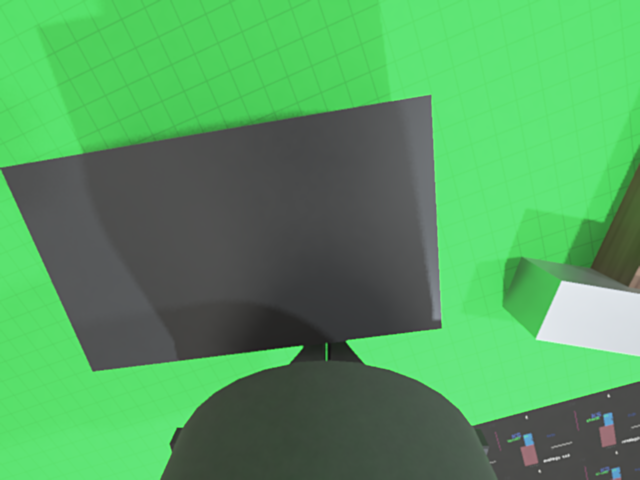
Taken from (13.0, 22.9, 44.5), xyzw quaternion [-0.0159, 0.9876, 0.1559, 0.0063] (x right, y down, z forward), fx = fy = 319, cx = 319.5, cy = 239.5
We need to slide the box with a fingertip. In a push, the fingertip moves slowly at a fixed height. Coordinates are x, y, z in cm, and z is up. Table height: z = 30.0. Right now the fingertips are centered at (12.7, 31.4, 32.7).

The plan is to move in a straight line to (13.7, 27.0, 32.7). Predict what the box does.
It slides, and turns counterclockwise by about 15° (seen from above).
